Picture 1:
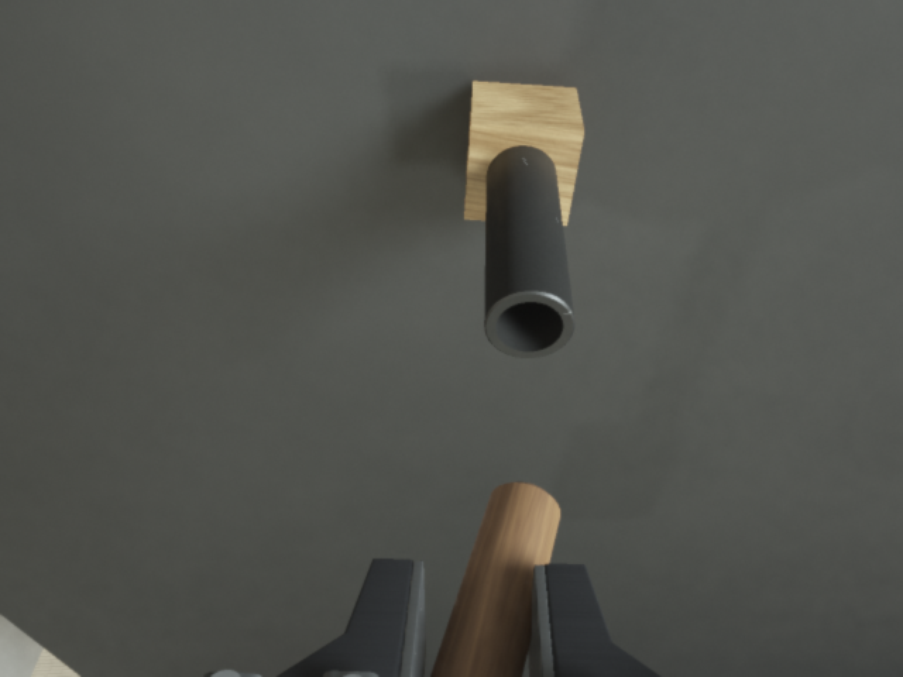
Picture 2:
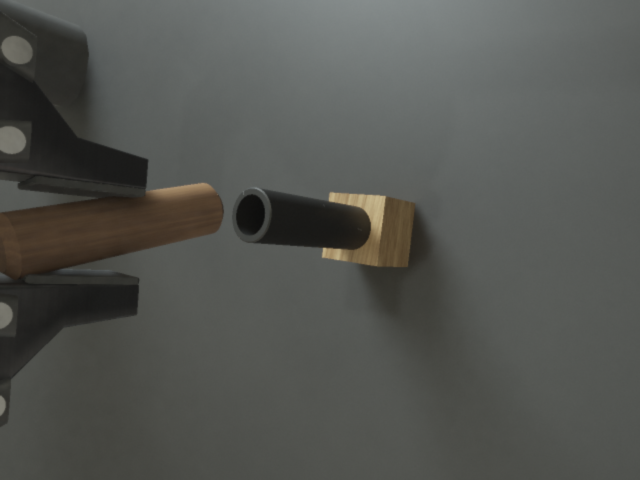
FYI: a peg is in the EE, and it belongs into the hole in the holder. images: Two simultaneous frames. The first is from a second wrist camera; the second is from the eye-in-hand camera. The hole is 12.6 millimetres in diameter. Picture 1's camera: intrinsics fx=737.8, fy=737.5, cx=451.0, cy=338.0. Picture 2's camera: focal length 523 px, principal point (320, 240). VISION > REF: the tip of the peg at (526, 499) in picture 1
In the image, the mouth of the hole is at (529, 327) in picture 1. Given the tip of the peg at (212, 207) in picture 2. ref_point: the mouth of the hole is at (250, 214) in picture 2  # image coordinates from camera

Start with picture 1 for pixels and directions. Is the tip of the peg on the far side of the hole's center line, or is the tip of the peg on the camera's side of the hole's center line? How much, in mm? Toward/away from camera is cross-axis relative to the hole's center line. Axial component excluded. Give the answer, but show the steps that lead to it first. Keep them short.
Picture 1: tip at (526, 499), hole at (529, 327)
Picture 2: tip at (212, 207), hole at (250, 214)
Let g be the gap along the axis, d the offset away from picture 1's camera, and s the offset to the right in picture 1
s ≈ -1.9 mm
In picture 1 it looks 29.8 mm out along the axis: 0.67 g + 0.74 d + 0.01 s = 29.8
In picture 2 it looks 9.3 mm out along the axis: 0.72 g - 0.68 d + 0.11 s = 9.3
Solving: g = 27.6 mm, d = 15.3 mm
Answer: far side, 15.3 mm
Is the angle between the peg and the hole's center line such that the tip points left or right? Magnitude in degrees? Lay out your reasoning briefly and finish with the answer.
Tip at (526, 499)
30 mm back along its center line: (481, 659)
If it were straight, that would be at (533, 673)
The difference has a component of 51.8 px left
At about 6.95 px/mm, that's 51.8 / 6.95 = 7.5 mm
Its tail end leans asin(7.5 / 30) = 14° that way, so its tip points right
Answer: right, 14°
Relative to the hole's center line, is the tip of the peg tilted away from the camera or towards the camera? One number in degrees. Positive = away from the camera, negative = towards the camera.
4
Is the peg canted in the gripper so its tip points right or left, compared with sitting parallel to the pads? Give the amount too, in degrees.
right, 15°
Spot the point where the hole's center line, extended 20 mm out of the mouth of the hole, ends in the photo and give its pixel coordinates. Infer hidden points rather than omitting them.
(533, 407)
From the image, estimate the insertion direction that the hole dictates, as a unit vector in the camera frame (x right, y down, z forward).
[0.04, -0.68, 0.73]
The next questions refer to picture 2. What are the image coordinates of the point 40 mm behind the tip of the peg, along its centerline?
(39, 240)
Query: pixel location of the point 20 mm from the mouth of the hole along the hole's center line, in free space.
(197, 208)
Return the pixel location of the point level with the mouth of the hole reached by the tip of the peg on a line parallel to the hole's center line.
(287, 217)
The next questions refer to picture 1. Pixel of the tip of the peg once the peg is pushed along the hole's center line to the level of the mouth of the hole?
(522, 384)
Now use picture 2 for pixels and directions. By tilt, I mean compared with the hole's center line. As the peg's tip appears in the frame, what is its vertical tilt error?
Tip tilted up
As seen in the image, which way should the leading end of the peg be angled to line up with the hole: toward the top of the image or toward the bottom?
bottom
